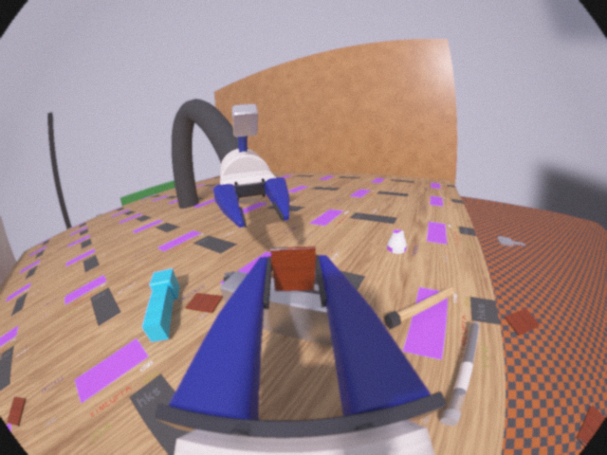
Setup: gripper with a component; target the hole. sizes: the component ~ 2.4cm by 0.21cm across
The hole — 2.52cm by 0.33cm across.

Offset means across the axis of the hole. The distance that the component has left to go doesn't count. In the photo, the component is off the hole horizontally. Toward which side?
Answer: The left side
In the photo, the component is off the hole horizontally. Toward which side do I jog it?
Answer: The right side
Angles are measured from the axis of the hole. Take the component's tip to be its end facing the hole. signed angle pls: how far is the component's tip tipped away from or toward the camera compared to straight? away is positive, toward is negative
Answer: +8°
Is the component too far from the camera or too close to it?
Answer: Too close to the camera, by 13.5 mm.
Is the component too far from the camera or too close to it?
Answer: Too close to the camera, by 13.5 mm.
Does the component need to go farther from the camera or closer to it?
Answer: Farther from the camera, by 13.5 mm.
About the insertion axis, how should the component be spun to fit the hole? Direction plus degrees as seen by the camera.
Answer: CW 23°
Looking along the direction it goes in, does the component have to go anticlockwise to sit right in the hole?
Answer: No
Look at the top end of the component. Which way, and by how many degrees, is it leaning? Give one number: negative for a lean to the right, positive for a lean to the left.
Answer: -4°
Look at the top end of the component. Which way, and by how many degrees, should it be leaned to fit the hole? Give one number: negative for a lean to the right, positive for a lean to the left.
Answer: +4°
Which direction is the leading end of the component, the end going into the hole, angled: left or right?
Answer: left
